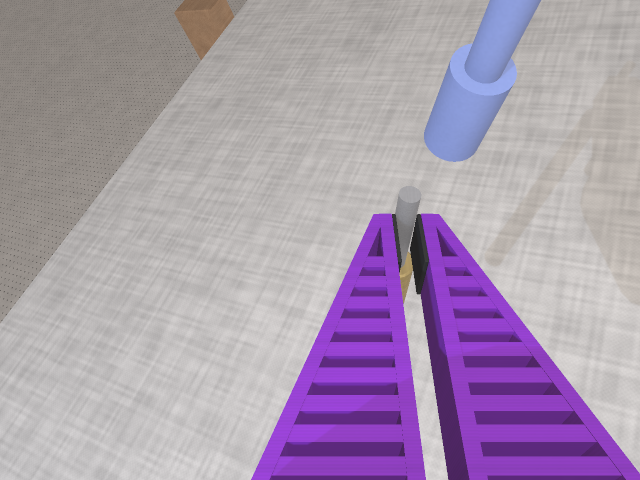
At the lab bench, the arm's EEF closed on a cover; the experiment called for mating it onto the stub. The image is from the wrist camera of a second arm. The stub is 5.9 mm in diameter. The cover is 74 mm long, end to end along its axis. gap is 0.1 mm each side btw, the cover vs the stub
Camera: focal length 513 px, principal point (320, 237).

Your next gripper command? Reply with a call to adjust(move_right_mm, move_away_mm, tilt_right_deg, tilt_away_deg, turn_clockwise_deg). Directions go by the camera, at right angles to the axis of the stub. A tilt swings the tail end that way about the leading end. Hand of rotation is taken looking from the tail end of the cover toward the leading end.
adjust(-6.4, -3.1, -5, 11, 0)
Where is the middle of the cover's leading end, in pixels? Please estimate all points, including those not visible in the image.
(450, 138)
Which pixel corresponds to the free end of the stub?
(410, 194)
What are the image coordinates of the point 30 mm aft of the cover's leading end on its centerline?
(495, 42)
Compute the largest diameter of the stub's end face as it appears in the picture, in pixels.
23 px
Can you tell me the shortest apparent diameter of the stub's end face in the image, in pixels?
17 px
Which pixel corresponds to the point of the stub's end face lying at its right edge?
(421, 196)
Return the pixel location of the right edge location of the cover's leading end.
(478, 146)
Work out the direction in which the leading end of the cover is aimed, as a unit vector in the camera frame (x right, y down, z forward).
[-0.03, 0.40, 0.92]
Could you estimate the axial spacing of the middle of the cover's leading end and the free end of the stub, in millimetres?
18.6 mm
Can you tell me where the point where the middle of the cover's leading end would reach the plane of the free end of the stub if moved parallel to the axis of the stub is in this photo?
(436, 191)
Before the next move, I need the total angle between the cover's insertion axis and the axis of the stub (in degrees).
12.4°
